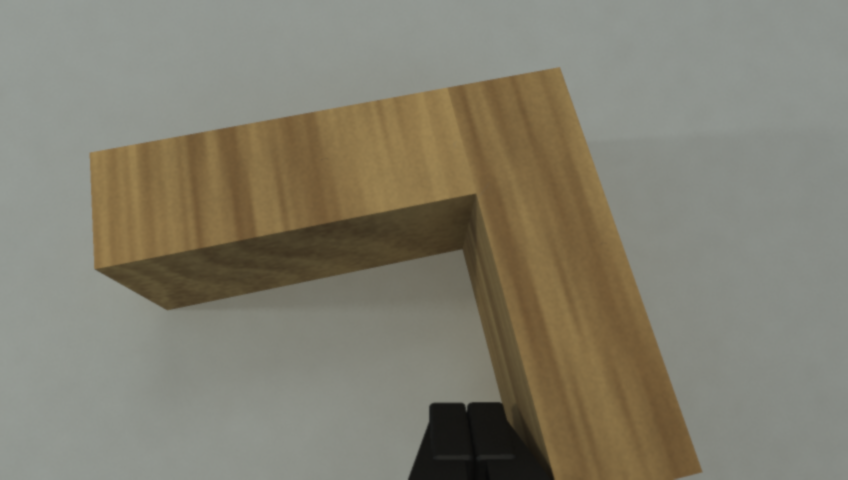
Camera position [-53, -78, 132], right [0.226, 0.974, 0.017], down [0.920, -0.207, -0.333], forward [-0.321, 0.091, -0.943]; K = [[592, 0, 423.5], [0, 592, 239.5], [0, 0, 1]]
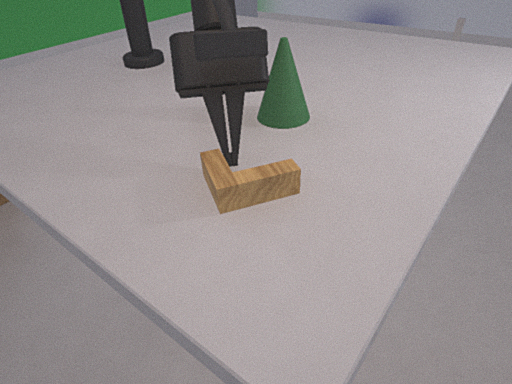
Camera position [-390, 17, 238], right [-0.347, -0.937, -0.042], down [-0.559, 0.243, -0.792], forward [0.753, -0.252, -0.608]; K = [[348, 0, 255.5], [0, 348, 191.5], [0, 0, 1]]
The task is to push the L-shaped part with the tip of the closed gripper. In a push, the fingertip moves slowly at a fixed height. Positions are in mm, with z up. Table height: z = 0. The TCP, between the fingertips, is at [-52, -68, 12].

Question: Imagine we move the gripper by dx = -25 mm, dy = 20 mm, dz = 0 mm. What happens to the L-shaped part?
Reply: It slides, and turns counterclockwise by about 25° (seen from above).
